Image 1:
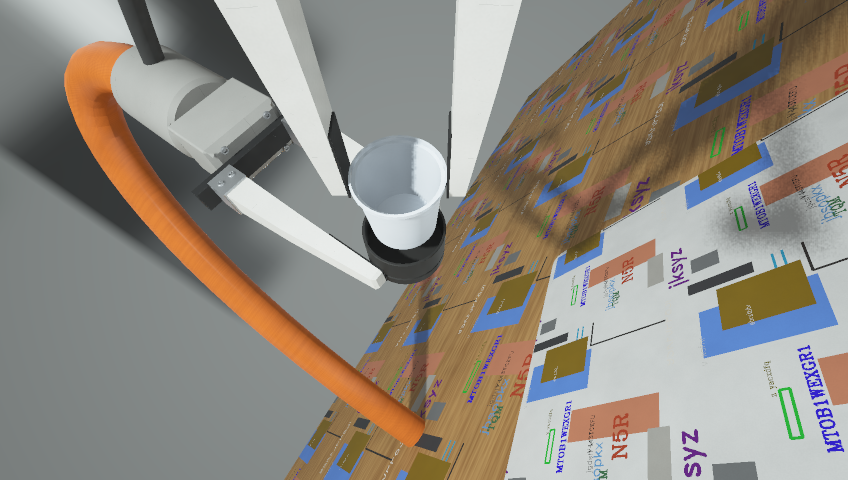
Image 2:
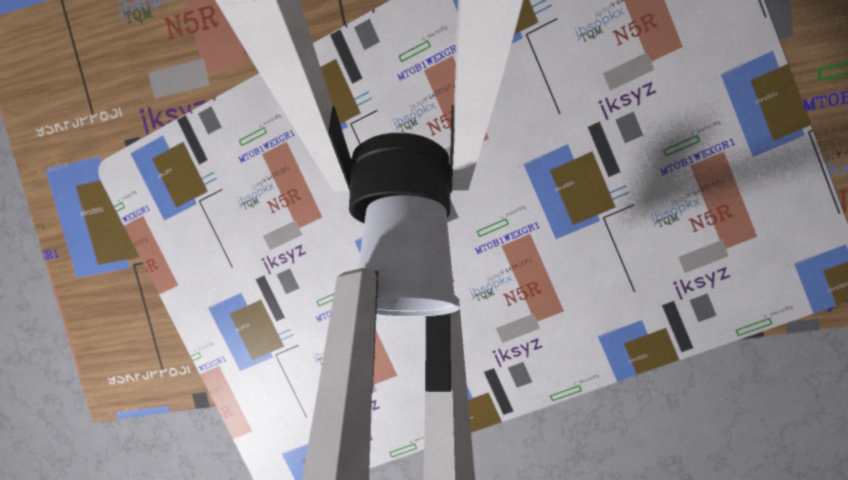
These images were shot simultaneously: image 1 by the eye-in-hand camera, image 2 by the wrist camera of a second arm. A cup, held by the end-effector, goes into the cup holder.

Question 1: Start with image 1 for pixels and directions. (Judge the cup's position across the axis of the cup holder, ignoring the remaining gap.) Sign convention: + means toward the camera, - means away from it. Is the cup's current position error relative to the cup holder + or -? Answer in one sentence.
The error is -.
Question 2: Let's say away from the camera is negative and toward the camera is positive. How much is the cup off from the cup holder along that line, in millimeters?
-3.6 mm
